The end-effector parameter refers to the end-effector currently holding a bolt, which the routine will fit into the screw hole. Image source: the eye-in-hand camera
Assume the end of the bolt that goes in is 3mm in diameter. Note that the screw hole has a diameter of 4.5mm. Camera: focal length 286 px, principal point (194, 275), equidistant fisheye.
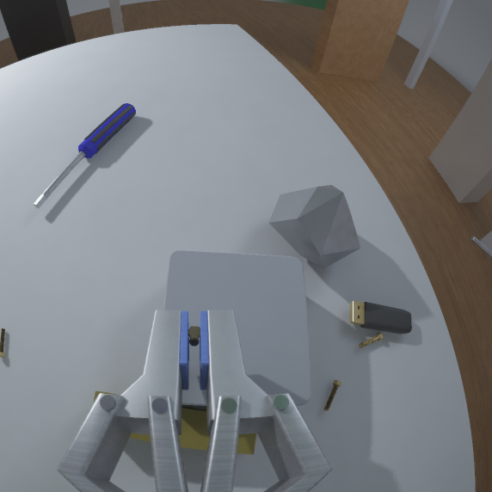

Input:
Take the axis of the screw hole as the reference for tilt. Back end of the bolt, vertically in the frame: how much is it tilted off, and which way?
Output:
8°, down

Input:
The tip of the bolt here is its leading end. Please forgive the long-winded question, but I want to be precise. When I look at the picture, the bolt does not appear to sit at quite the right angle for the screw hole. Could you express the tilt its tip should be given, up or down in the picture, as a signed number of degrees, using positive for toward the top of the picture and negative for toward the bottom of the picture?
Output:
-8°

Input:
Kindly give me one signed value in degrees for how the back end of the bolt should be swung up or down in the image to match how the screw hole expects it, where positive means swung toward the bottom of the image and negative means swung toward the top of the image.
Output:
-8°

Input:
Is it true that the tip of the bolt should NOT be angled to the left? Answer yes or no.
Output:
yes

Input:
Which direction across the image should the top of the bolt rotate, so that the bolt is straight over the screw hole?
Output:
Left
